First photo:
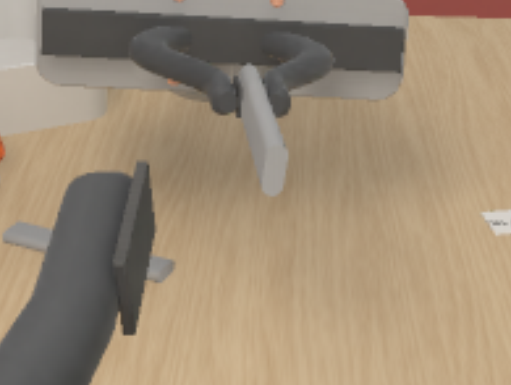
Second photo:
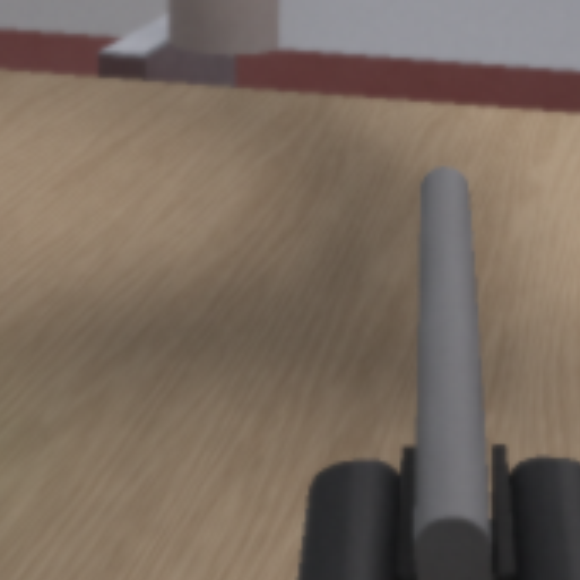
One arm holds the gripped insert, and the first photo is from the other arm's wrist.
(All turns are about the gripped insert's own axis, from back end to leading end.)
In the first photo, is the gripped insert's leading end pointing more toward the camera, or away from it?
toward

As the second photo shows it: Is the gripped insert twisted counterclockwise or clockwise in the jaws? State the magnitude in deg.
4.0° counterclockwise
